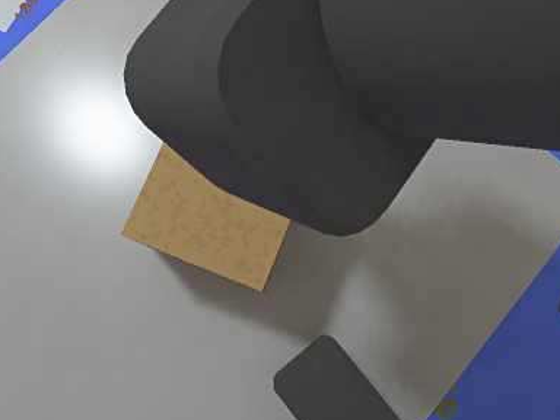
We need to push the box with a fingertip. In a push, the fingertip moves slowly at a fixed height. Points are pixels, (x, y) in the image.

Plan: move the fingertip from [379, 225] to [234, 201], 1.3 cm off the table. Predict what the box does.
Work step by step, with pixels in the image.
In the image, it goes mostly left.
The center of mass is at [222, 215]. Projected to the push's height, it's at [225, 221].
The push's line passes above the center of mass.
Pushing left, above the center of mass, turns it counterclockwise.
Answer: It slides, and turns counterclockwise by about 15° (seen from above).
